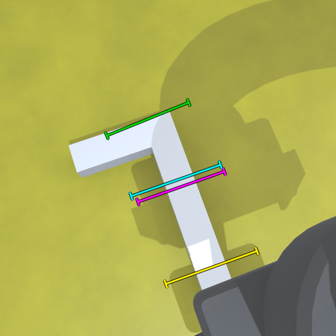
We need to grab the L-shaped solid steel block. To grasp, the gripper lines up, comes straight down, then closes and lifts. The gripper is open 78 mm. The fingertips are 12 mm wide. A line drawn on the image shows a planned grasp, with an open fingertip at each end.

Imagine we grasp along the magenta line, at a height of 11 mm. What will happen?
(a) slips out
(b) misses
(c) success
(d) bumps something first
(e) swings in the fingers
c
